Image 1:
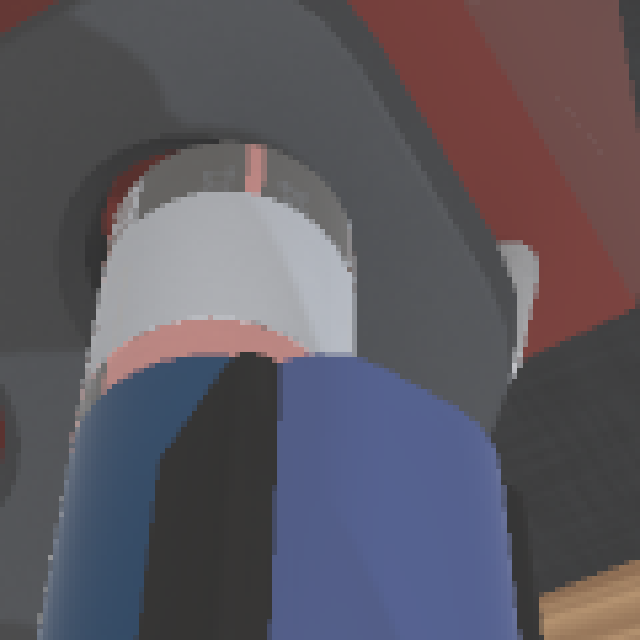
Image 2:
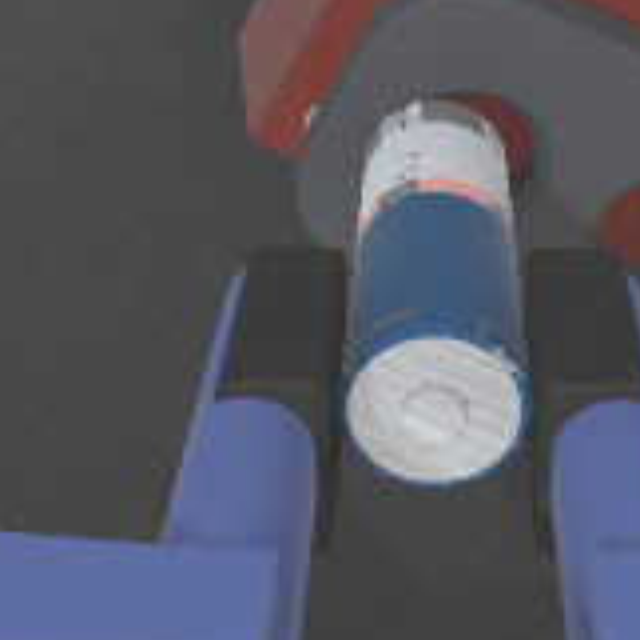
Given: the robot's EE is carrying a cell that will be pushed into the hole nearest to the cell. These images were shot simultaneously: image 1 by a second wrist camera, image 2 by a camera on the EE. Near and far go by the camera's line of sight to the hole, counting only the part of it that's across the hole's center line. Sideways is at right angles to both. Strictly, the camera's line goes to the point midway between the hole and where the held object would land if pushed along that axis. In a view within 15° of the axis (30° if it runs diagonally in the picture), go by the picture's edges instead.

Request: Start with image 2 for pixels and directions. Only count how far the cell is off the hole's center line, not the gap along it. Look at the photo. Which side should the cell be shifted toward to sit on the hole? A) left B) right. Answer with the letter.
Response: B

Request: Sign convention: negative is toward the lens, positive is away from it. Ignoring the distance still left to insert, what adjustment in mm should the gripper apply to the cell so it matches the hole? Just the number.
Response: 1.2

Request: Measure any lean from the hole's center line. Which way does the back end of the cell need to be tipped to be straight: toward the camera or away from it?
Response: The back end needs to be tipped away from the camera.

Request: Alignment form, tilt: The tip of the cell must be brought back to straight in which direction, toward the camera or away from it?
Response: The tip must be brought back 11° toward the camera.

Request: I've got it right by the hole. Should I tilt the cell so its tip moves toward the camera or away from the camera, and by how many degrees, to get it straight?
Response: Tip toward the camera, 11°
